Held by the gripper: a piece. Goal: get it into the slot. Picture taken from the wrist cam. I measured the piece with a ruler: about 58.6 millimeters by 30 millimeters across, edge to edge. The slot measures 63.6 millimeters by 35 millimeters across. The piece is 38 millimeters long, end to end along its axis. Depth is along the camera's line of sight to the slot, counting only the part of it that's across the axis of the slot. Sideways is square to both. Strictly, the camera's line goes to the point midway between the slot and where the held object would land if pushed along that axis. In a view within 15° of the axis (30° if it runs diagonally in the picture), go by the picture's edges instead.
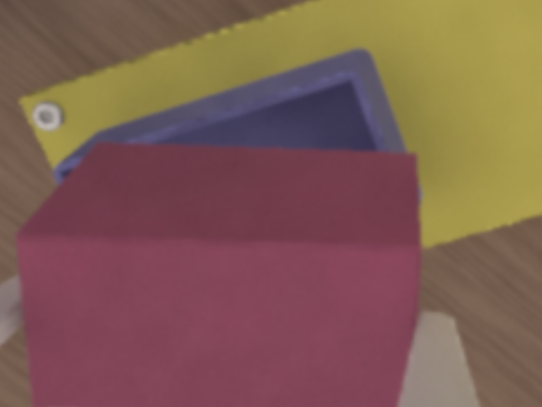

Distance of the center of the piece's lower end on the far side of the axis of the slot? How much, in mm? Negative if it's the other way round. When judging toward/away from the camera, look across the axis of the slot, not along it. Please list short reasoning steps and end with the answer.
Leading end at [260, 219], slot at [235, 203]
Gap along the axis ≈ 11.8 mm
Pushed straight in, it lands at [273, 194]
Its miss has a component of 26.6 px to the near side
Scale that way ≈ 4.44 px/mm
Offset = 26.6 / 4.44 = 6.0 mm
Final answer: -6.0

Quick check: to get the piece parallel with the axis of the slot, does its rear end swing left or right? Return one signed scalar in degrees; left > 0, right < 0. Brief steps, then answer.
Leading end at [260, 219]
30 mm back along its center line: [231, 304]
If it were straight, that would be at [216, 300]
The difference has a component of 15.0 px right
At about 6.34 px/mm, that's 15.0 / 6.34 = 2.4 mm
Its rear end leans asin(2.4 / 30) = 5° that way, so its leading end points left
Final answer: 5

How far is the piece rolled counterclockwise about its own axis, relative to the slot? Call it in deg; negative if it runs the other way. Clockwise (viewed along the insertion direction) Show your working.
Across its leading end, its midline runs from [107, 214] to [409, 223]
Matched to the slot, that would run from [121, 264] to [401, 173]
So it's rolled about 22° clockwise
Final answer: -22

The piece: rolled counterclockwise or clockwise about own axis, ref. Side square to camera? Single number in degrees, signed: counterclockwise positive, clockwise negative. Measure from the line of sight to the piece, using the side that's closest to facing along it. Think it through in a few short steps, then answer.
Across its leading end, its midline runs from [107, 214] to [409, 223]
Square to the camera, that would run from [111, 174] to [401, 261]
So it's rolled about 17° counterclockwise
Final answer: 17

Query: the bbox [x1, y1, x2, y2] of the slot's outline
[59, 79, 409, 316]

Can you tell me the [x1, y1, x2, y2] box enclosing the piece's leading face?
[102, 144, 412, 288]

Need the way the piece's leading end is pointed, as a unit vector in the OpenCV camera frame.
[-0.05, -0.30, 0.95]

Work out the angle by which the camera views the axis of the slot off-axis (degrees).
28°

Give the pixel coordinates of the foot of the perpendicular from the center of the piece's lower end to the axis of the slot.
[219, 229]
